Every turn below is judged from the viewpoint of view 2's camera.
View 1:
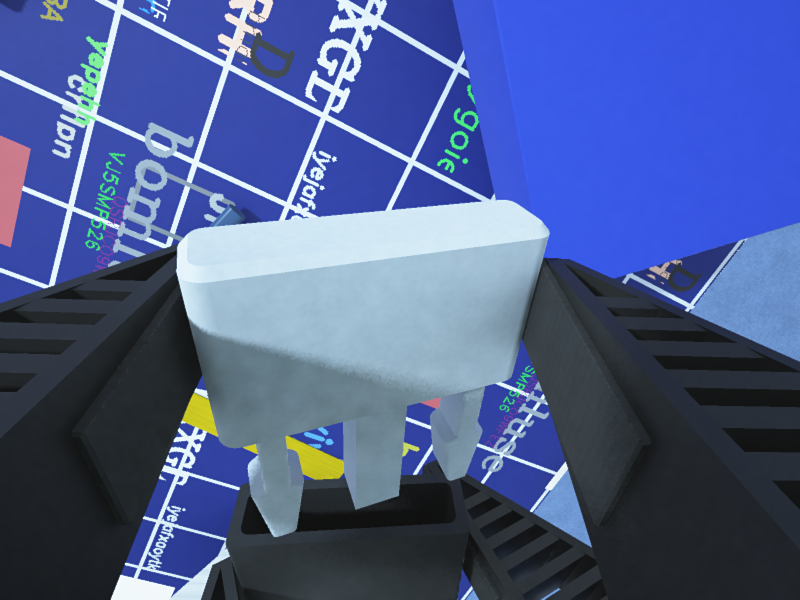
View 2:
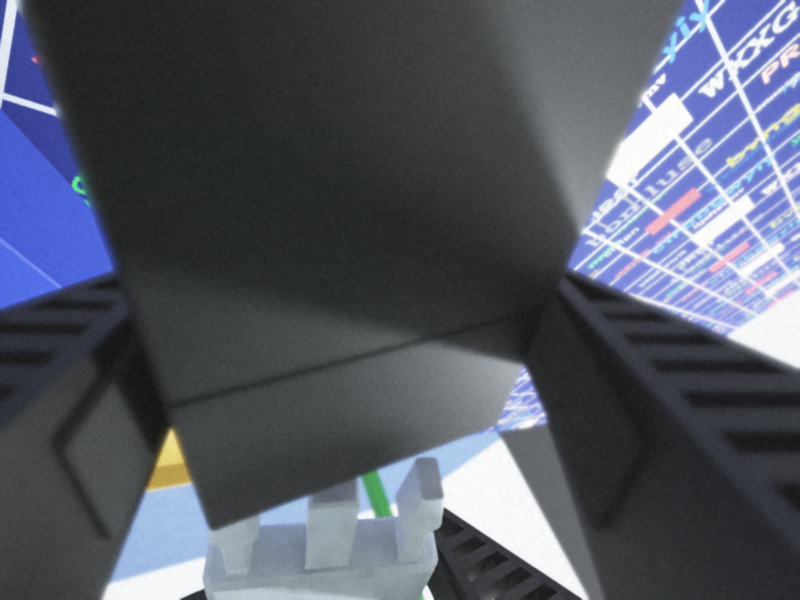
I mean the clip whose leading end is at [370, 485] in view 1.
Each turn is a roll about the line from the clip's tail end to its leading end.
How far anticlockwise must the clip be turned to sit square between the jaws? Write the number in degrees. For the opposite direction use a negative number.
+20
